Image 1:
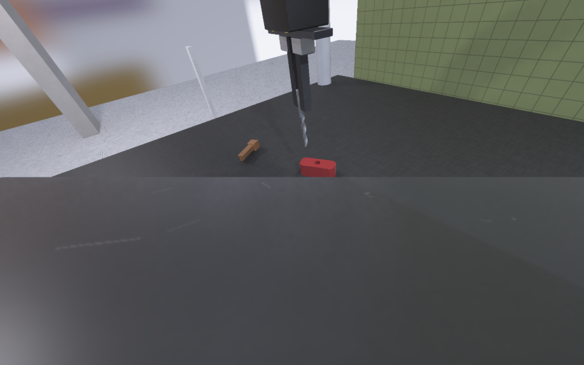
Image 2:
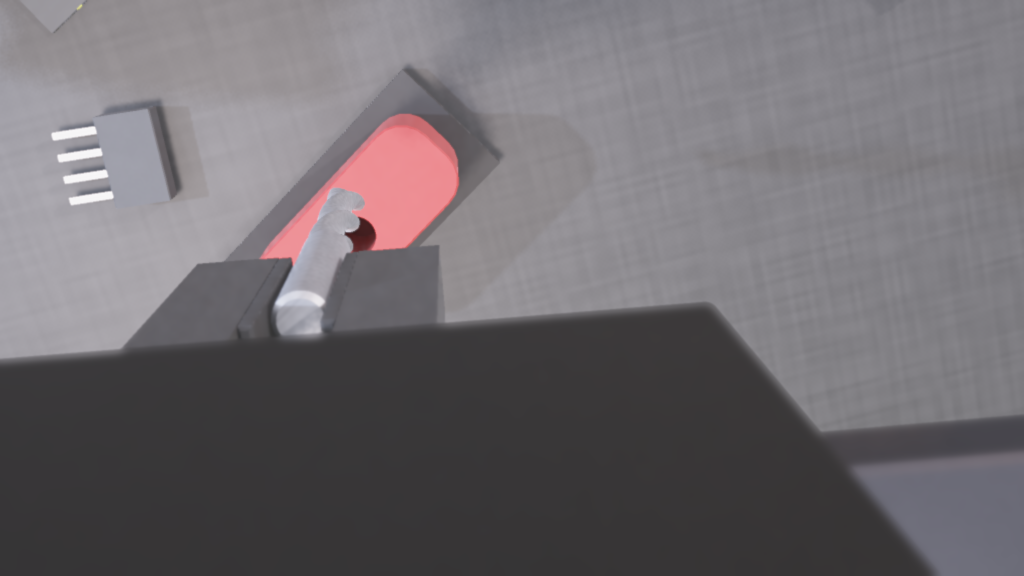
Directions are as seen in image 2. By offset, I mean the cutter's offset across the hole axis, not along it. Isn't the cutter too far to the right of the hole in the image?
Yes

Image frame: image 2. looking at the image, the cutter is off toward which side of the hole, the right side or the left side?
the right side

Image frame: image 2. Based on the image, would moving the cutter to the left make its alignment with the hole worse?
No

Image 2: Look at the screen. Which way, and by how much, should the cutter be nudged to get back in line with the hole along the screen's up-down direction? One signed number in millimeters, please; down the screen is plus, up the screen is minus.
+15 mm
